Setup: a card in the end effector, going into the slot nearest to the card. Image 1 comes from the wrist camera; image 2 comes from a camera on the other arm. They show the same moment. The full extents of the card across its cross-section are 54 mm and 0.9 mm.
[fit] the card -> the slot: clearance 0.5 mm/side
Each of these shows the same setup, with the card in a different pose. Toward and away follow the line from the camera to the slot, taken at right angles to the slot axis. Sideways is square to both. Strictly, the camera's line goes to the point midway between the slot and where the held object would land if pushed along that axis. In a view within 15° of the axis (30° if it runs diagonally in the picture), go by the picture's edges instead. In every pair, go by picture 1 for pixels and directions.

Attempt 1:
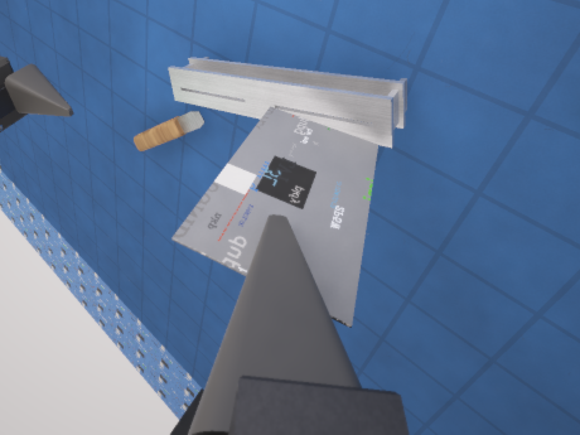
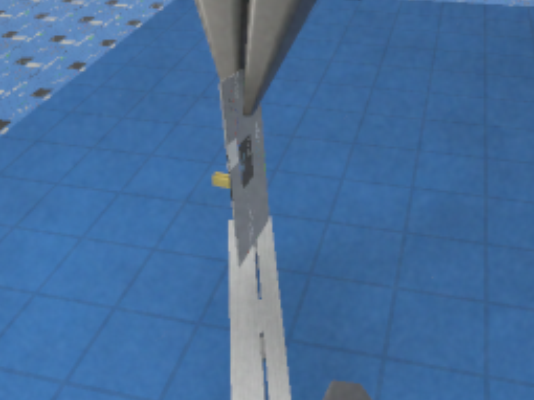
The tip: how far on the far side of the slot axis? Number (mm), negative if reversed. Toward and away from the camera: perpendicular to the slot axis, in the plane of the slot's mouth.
-3.6

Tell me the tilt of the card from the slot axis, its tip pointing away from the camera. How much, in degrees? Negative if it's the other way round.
+9

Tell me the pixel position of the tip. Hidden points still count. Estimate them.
(322, 125)

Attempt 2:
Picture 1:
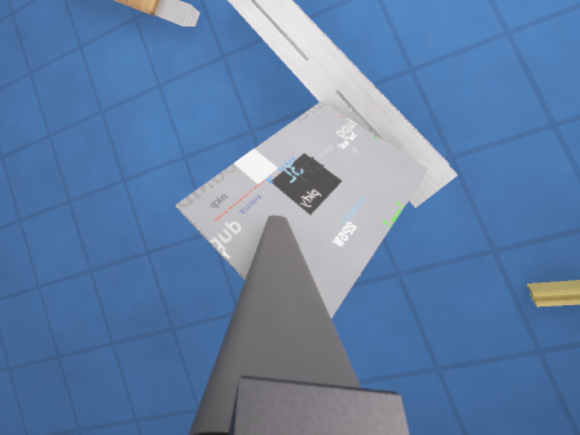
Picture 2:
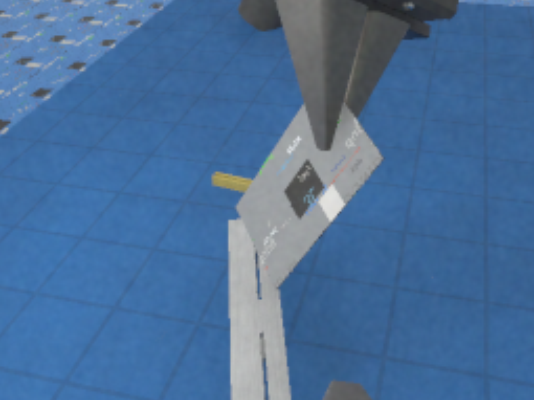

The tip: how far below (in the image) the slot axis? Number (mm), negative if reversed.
-2.7

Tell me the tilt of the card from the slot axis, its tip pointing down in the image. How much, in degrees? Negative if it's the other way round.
-19

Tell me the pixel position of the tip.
(370, 132)

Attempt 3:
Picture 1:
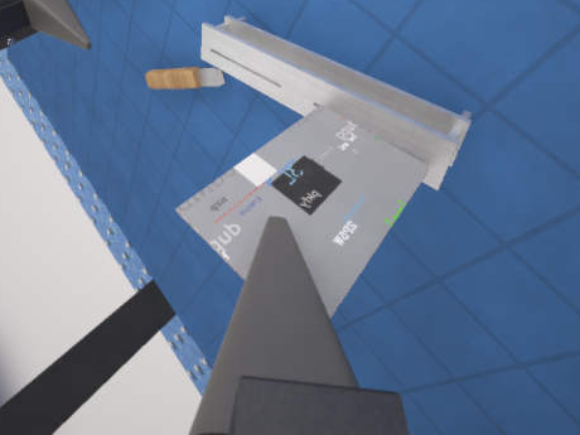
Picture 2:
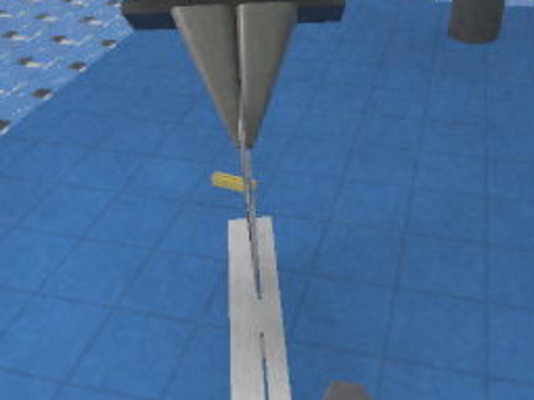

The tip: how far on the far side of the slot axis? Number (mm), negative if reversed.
-1.5

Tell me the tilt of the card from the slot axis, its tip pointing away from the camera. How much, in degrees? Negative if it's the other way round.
0

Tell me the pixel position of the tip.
(370, 133)

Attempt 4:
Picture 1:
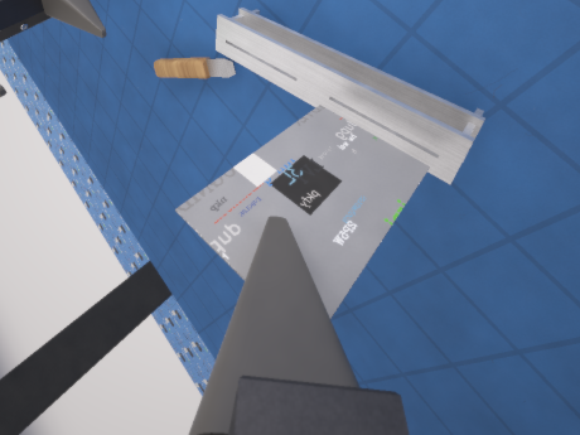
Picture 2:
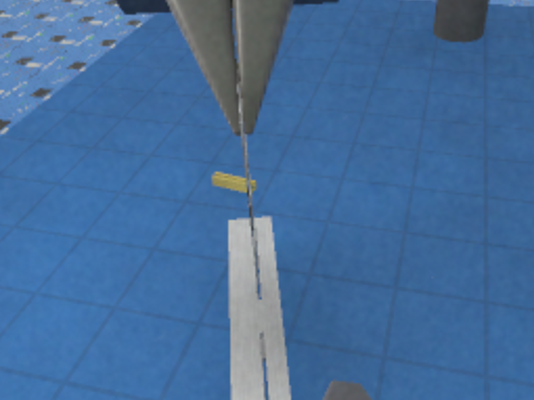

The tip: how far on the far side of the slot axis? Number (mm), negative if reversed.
0.0

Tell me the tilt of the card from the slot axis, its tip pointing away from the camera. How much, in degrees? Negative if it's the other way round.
0

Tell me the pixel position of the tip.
(370, 133)

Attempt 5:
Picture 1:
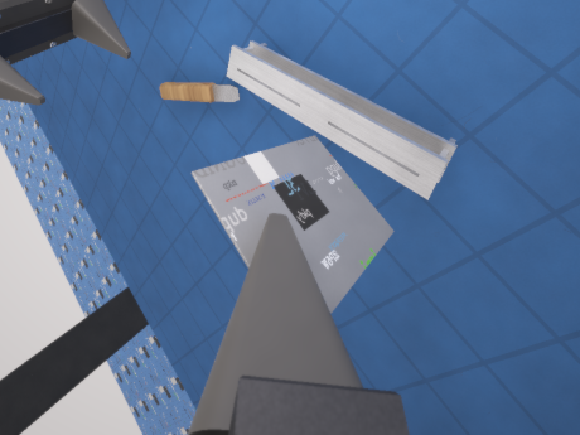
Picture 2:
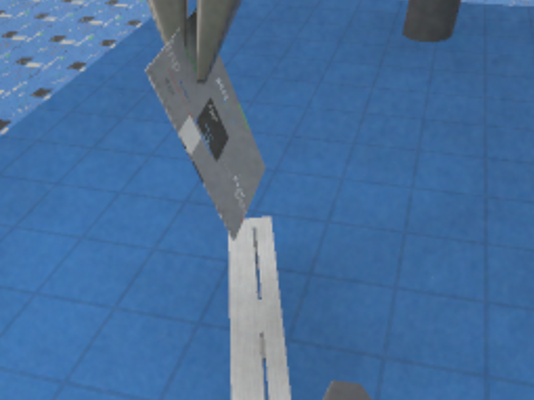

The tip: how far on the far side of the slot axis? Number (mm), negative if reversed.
-2.1

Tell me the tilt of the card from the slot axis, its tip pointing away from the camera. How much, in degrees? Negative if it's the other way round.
+14

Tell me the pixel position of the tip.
(351, 180)
